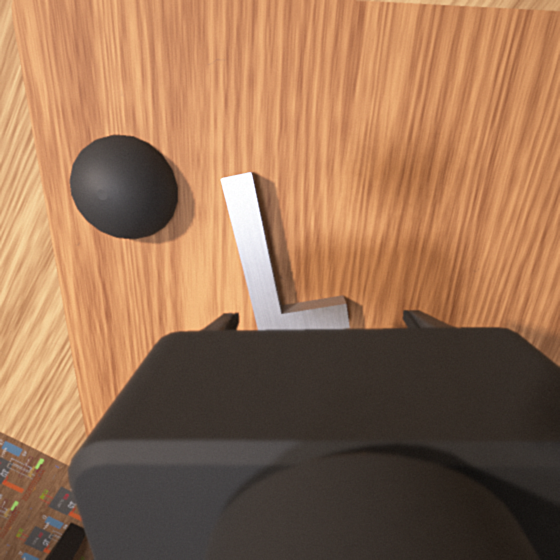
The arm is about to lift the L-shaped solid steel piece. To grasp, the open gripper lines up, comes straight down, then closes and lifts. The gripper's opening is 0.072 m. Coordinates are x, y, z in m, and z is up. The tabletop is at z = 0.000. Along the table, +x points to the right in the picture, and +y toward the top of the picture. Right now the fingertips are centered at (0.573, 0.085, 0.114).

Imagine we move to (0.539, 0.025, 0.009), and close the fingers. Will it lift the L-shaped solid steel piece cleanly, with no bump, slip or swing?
No

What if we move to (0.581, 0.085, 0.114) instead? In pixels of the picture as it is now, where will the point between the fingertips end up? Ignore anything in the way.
(337, 315)

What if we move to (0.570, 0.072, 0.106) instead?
(311, 333)

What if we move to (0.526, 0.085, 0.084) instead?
(226, 288)

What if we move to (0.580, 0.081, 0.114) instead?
(336, 324)

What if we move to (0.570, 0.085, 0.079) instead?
(310, 287)

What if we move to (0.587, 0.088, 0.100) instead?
(347, 297)

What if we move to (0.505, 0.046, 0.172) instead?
(121, 494)

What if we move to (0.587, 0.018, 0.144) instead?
(352, 488)
